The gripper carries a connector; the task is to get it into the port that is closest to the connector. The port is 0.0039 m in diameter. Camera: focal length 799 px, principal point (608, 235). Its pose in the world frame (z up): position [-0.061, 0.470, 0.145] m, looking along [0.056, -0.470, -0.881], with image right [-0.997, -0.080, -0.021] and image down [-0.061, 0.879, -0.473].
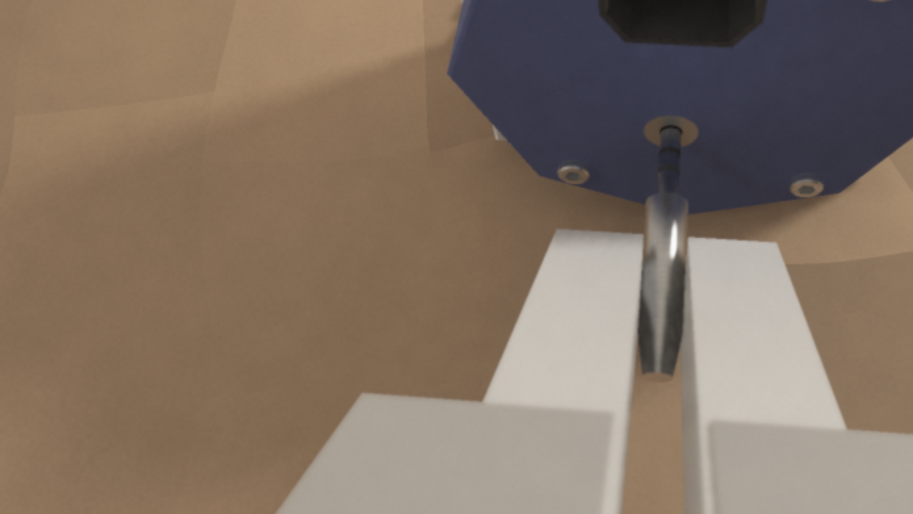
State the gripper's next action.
It's lined up and straight, so slide it straight in.

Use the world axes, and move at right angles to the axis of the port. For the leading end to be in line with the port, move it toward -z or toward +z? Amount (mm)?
0.2 mm -z

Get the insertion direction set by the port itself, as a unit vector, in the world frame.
[0.00, -1.00, 0.00]

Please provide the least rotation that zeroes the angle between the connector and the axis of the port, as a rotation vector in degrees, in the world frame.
[0, 0, 0]

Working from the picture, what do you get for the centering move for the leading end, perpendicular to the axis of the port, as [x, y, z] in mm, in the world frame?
[0.0, 0.0, -0.2]

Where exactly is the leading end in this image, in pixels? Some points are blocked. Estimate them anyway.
(671, 131)

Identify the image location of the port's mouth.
(671, 131)

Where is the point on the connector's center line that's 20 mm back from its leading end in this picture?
(665, 236)

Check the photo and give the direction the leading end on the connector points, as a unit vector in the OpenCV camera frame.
[0.08, -0.88, 0.47]

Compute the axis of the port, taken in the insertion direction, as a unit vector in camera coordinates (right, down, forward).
[0.08, -0.88, 0.47]

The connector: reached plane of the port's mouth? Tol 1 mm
Yes

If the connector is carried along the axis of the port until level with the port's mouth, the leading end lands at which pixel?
(671, 131)
